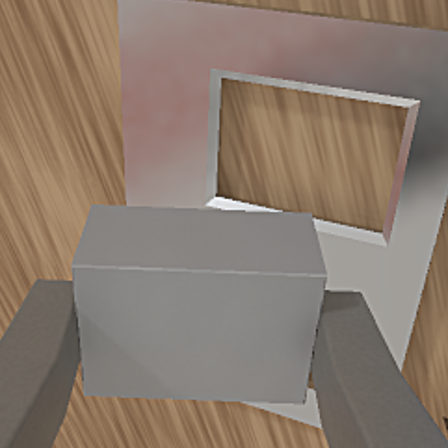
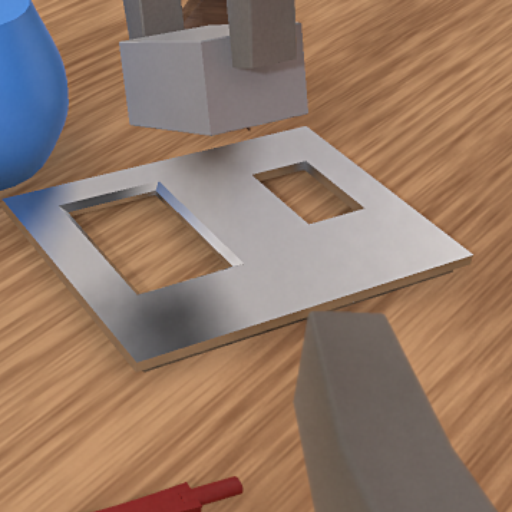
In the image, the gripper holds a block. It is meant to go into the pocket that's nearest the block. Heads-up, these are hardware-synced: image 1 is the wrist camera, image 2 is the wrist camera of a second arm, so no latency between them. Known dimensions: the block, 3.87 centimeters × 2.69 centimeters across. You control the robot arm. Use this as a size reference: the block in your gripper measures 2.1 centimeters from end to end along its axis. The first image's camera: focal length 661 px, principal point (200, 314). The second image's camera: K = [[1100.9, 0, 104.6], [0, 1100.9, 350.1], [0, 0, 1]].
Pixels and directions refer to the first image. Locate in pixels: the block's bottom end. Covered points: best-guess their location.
(199, 272)

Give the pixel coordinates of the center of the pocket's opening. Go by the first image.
(300, 158)

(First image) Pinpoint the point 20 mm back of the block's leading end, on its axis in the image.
(196, 337)

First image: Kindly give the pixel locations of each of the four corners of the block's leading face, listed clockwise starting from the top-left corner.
(91, 203), (311, 212), (293, 333), (100, 325)

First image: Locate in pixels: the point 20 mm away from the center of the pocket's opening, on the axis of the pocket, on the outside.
(268, 194)

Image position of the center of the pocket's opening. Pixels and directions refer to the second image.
(148, 234)

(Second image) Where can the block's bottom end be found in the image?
(215, 120)

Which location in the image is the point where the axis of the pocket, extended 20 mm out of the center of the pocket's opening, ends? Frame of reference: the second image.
(154, 168)

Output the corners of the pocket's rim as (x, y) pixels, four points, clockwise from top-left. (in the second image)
(68, 207), (156, 185), (233, 261), (140, 288)

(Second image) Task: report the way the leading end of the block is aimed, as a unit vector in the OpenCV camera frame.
[0.14, 0.93, 0.33]

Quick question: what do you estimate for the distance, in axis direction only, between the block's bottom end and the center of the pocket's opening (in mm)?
35 mm

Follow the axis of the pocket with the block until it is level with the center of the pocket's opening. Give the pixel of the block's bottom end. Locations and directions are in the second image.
(199, 238)

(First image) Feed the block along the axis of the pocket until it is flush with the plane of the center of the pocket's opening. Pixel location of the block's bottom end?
(263, 200)

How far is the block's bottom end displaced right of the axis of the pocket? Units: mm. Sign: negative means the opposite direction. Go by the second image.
14

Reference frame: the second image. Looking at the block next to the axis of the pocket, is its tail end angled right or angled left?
left

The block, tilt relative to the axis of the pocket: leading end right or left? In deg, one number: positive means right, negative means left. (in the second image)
13

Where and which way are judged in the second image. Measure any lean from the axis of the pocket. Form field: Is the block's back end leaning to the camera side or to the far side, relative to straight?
The back end leans 20° to the far side.

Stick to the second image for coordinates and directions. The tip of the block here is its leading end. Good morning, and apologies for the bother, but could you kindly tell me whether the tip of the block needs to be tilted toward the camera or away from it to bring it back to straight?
Away

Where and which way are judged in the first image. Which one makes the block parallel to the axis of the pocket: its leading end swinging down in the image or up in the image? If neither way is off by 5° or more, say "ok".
ok
